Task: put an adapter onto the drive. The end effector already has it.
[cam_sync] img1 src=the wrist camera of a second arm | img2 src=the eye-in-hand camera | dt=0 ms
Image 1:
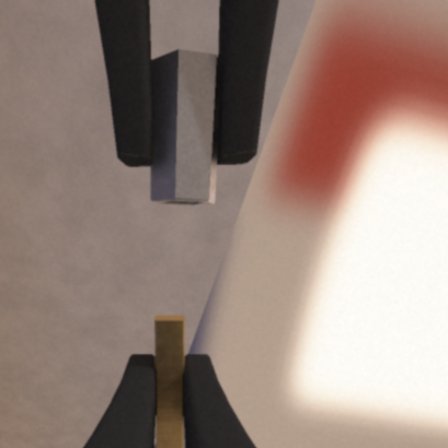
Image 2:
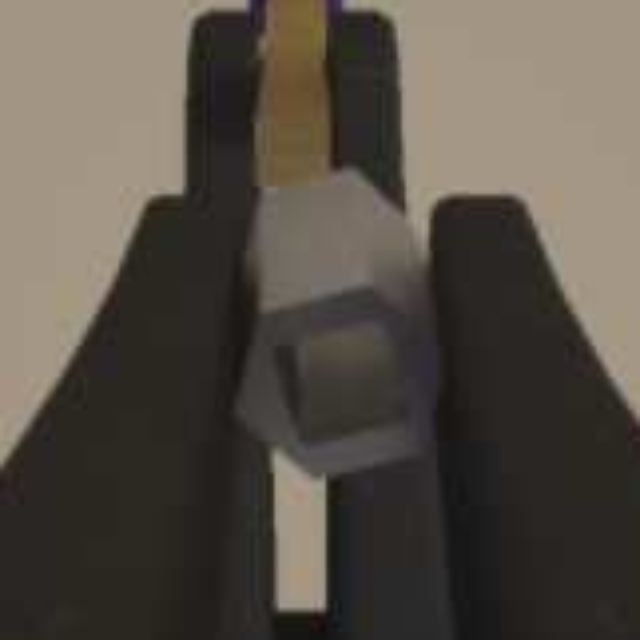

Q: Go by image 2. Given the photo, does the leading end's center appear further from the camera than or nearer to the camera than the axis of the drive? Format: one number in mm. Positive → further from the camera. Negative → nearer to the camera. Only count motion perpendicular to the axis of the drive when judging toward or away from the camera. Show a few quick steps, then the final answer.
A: Image 2: leading end at [328, 251], drive at [293, 151]
Image 1: leading end at [183, 202], drive at [169, 317]
Let g be the gap along the axis, d the offset away from image 2's camera, and s the offset to the right in image 2
s ≈ 2.6 mm
In image 2 it looks 7.0 mm out along the axis: 0.3 g + 0.95 d - 0.03 s = 7.0
In image 1 it looks 22.0 mm out along the axis: 0.98 g - 0.18 d = 22.0
Solving: g = 22.5 mm, d = 0.3 mm
Final answer: 0.3
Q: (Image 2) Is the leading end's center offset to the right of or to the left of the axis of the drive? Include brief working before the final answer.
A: Leading end at [328, 251], drive at [293, 151]
Gap along the axis ≈ 22.4 mm
Pushed straight on, it lands at [324, 155]
Its miss has a component of 31.1 px to the right
Scale that way ≈ 11.8 px/mm
Offset = 31.1 / 11.8 = 2.6 mm
Final answer: Right
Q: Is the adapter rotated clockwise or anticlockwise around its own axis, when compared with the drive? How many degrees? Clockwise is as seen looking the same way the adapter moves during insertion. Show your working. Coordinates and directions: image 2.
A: Across its leading end, its midline runs from [245, 273] to [410, 228]
Matched to the drive, that would run from [242, 252] to [413, 249]
So it's rolled about 15° anticlockwise
Final answer: Anticlockwise, 15°
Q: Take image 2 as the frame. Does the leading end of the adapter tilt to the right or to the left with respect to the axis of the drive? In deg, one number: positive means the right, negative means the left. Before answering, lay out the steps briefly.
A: Leading end at [328, 251]
20 mm back along its center line: [339, 370]
If it were straight, that would be at [332, 373]
The difference has a component of 6.9 px to the right
At about 16.87 px/mm, that's 6.9 / 16.87 = 0.4 mm
Its tail end leans asin(0.4 / 20) = 1° that way, so its leading end points to the left
Final answer: -1
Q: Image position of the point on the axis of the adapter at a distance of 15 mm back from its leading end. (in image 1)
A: [186, 111]
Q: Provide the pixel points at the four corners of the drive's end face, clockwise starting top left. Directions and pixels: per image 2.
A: [254, 115], [330, 115], [330, 187], [256, 187]
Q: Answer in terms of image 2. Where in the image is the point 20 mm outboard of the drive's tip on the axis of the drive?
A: [291, 234]
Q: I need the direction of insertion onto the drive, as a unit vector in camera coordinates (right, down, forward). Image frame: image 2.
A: [-0.03, -0.43, 0.90]
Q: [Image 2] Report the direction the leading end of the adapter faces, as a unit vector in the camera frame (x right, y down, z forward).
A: [-0.05, -0.42, 0.91]
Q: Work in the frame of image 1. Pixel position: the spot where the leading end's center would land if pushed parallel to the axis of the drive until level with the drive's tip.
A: [182, 317]
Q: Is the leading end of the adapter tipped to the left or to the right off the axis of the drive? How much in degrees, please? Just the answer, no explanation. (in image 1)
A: Left, 1°
